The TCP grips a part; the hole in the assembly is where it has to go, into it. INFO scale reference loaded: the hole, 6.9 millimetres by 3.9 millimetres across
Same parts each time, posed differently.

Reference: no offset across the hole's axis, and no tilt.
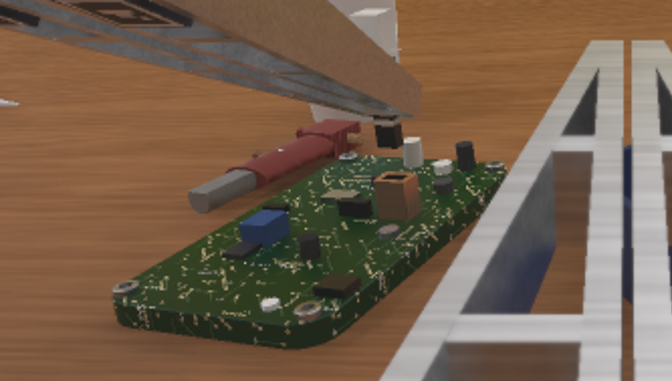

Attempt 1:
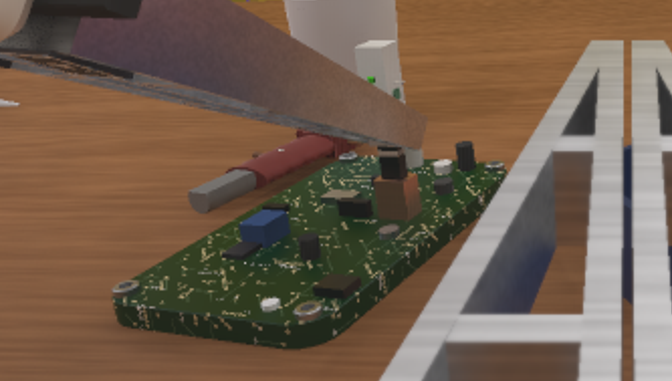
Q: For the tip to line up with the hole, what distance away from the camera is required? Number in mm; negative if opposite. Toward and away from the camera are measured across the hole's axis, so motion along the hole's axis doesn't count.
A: 0.1

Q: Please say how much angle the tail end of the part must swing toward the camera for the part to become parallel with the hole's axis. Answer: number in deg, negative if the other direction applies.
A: 0
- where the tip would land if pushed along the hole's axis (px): [395, 177]

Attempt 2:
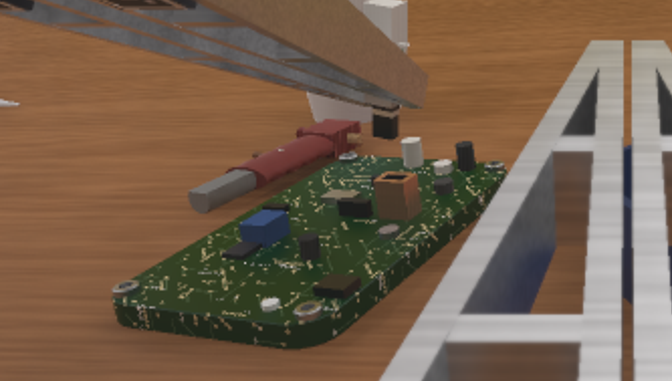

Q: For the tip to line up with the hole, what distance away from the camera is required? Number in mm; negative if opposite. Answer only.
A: 1.9

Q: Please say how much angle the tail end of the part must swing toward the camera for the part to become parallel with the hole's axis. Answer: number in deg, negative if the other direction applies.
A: -6
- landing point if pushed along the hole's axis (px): [392, 179]

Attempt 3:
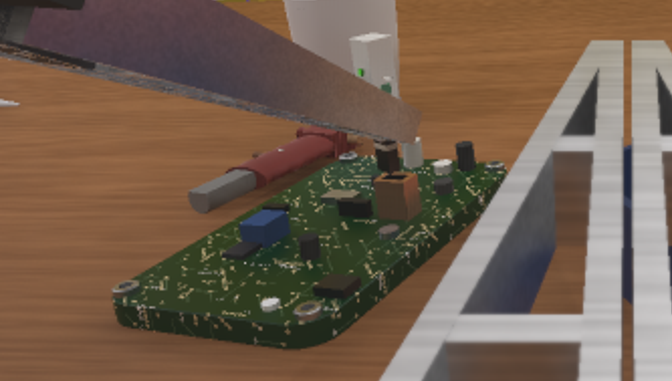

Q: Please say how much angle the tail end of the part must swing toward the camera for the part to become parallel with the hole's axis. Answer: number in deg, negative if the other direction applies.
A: 0
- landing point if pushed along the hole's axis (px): [390, 177]

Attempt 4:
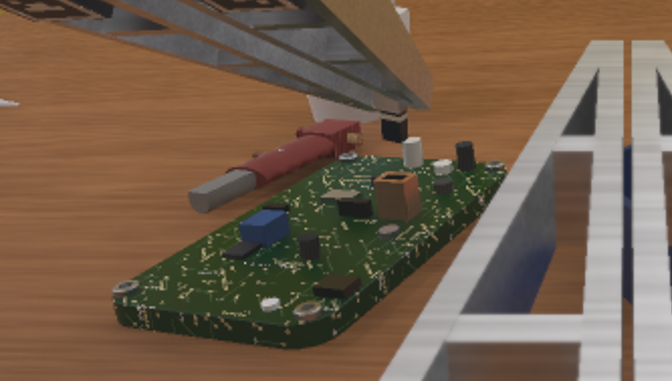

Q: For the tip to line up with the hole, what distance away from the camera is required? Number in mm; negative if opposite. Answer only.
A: -3.1

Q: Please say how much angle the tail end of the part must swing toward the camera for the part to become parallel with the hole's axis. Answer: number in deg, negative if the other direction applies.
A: -9
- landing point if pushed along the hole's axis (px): [400, 172]

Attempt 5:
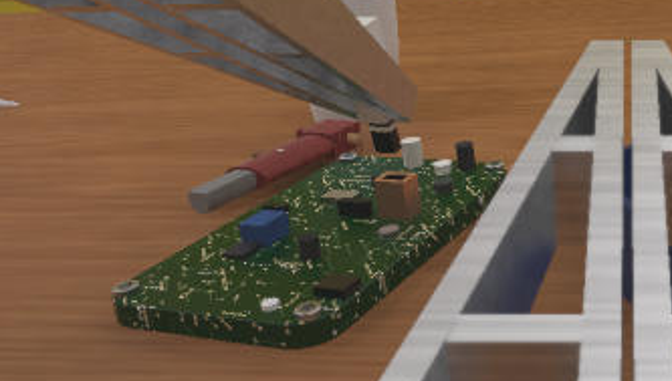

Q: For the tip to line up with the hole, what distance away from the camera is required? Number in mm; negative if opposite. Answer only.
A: 1.3

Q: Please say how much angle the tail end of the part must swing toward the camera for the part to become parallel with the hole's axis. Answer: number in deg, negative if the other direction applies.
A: -8
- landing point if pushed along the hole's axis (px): [392, 178]

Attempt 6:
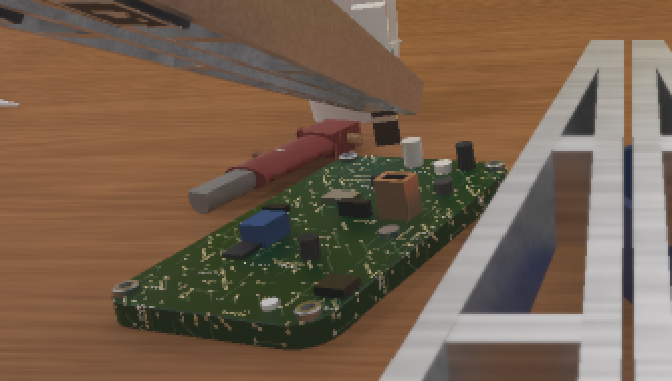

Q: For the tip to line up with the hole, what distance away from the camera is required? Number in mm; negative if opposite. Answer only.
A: 5.7

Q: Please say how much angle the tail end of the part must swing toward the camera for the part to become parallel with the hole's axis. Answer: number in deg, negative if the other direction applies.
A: 0
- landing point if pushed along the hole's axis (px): [394, 183]

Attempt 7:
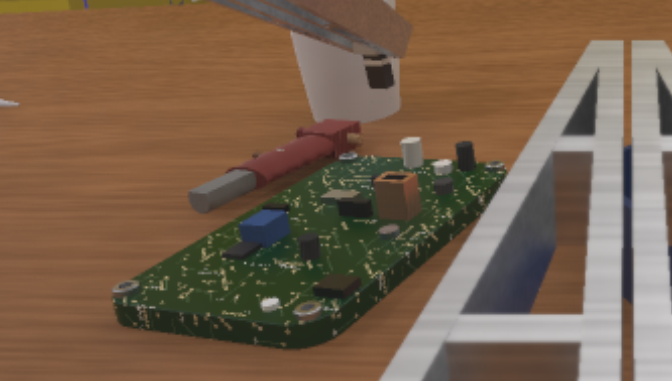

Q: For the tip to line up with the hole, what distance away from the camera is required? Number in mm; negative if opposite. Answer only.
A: -0.1

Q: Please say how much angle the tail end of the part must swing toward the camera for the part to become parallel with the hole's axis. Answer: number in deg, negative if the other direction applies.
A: -1
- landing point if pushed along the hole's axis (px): [395, 176]
